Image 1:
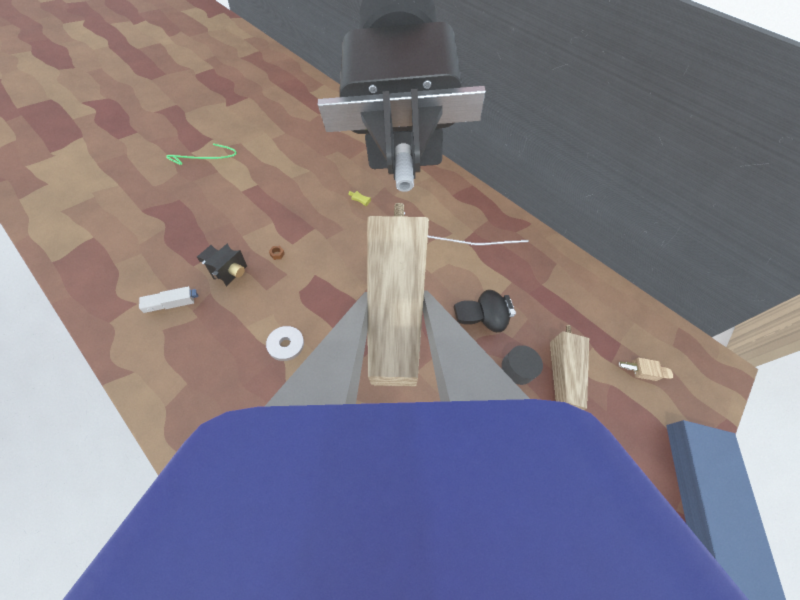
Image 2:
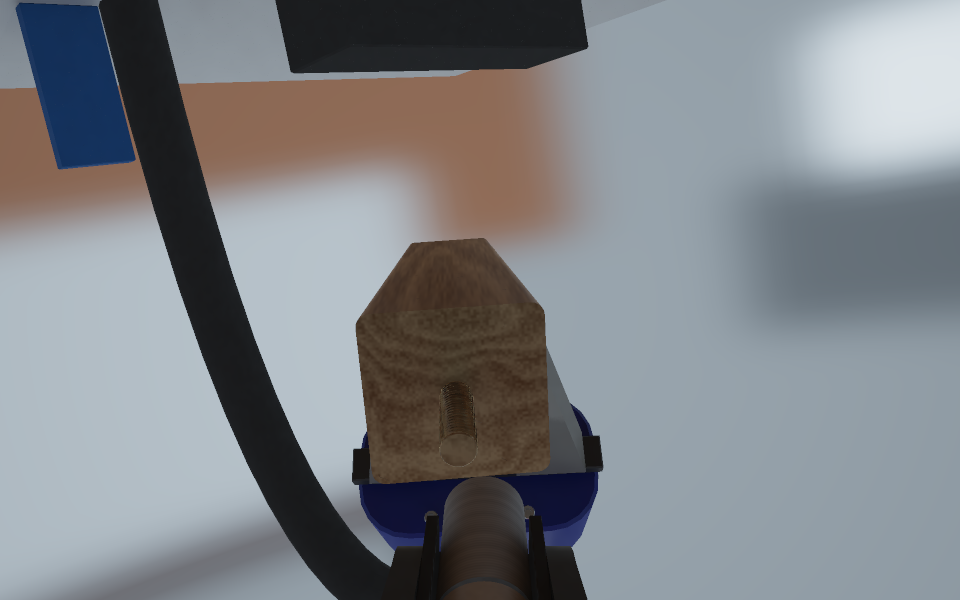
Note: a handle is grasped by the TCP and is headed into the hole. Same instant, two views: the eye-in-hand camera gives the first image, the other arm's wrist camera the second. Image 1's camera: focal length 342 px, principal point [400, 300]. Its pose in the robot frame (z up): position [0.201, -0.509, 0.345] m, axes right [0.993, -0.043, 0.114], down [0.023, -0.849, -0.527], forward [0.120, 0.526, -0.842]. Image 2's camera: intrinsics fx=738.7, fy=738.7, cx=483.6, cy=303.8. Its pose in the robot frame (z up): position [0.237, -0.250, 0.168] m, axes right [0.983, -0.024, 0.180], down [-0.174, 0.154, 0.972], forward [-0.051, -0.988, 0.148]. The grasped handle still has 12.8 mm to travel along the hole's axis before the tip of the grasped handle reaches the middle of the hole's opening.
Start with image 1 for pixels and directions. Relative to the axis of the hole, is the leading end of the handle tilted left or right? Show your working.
Leading end at [399, 205]
50 mm back along its center line: [396, 281]
If it were straight, that would be at [401, 281]
The difference has a component of 5.1 px left
At about 1.89 px/mm, that's 5.1 / 1.89 = 2.7 mm
Its back end leans asin(2.7 / 50) = 3° that way, so its leading end points right
Answer: Right
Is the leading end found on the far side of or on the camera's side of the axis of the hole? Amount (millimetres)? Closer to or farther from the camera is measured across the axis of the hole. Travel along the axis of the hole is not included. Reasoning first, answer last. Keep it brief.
Image 1: leading end at [399, 205], hole at [404, 185]
Image 2: leading end at [458, 450], hole at [484, 510]
Let g be the gap along the axis, d the offset away from image 1's camera, and s the offset to the right in image 1
s ≈ -3.7 mm
In image 1 it looks 11.0 mm out along the axis: 0.74 g + 0.68 d + 0.01 s = 11.0
In image 2 it looks 8.7 mm out along the axis: 0.53 g + 0.85 d + 0.03 s = 8.7
Solving: g = 12.6 mm, d = 2.5 mm
Answer: Far side, 2.5 mm
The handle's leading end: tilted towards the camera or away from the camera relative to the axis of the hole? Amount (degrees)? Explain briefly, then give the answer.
Leading end at [399, 205]
50 mm back along its center line: [396, 281]
If it were straight, that would be at [401, 281]
The difference has a component of 0.2 px away from the camera
At about 0.87 px/mm, that's 0.2 / 0.87 = 0.2 mm
Its back end leans asin(0.2 / 50) = 0° that way
Answer: 0 degrees
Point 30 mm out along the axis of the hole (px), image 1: [406, 227]
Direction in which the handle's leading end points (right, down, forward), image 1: [0.03, -0.91, 0.40]
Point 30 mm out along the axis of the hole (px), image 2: [484, 414]
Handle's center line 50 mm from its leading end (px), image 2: [453, 340]
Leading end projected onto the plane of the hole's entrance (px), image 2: [455, 495]
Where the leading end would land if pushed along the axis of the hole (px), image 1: [398, 188]
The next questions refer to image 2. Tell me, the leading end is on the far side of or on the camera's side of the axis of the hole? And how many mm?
Camera's side, 2.1 mm
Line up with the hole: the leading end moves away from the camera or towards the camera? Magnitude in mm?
Away, 2.1 mm
